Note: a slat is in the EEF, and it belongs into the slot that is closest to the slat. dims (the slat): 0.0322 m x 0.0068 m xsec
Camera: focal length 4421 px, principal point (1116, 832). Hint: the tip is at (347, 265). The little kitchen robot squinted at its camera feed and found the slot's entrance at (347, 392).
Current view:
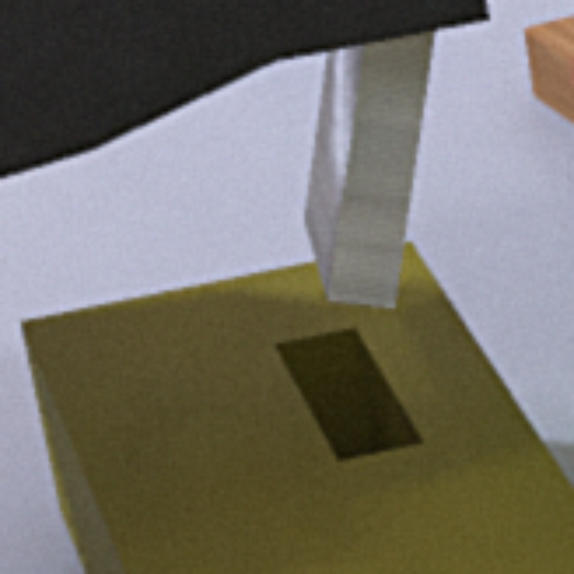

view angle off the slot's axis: 67°
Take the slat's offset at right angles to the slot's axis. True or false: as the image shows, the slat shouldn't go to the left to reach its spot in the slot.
False
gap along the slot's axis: 14.2 mm
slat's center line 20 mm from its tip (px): (374, 79)
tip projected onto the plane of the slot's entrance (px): (368, 387)
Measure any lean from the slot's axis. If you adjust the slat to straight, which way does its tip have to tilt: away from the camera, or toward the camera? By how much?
Away from the camera, 7 degrees
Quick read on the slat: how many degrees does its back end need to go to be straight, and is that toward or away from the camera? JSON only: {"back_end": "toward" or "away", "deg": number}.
{"back_end": "toward", "deg": 7}
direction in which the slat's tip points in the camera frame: [-0.20, 0.92, 0.33]
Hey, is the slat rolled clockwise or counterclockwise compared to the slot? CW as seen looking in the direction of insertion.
clockwise
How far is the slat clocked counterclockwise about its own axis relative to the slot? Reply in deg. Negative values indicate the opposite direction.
-7
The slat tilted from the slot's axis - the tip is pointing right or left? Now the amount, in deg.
left, 17°
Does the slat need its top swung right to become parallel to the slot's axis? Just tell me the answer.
no
